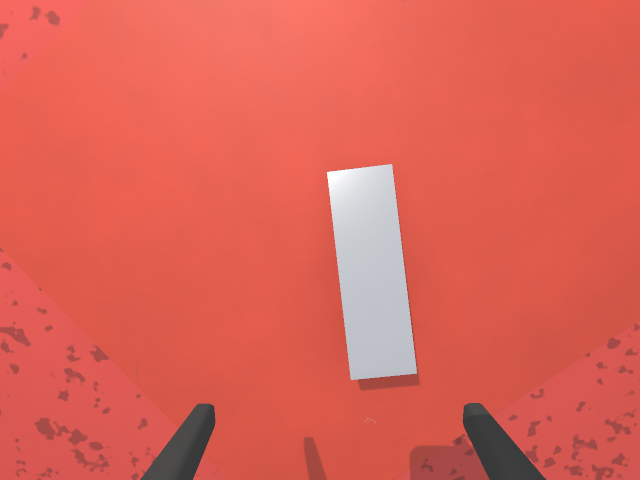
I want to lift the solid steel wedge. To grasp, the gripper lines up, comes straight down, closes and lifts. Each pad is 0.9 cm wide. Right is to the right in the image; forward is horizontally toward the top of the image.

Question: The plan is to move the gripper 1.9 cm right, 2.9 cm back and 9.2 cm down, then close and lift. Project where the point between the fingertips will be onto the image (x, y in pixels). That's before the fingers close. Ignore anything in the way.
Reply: [368, 352]

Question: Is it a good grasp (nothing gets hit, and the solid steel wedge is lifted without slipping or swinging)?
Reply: Yes

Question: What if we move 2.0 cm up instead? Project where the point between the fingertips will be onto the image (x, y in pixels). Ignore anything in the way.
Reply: [339, 466]

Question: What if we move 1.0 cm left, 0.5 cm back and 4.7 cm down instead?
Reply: [311, 350]

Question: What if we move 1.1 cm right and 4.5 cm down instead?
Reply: [361, 343]

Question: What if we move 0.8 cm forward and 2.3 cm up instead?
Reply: [340, 446]

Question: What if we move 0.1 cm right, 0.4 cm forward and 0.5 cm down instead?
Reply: [340, 393]

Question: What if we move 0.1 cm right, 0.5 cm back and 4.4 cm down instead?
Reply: [337, 355]

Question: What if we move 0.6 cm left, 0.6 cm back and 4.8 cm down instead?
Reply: [320, 353]

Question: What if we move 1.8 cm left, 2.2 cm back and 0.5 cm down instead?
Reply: [281, 465]
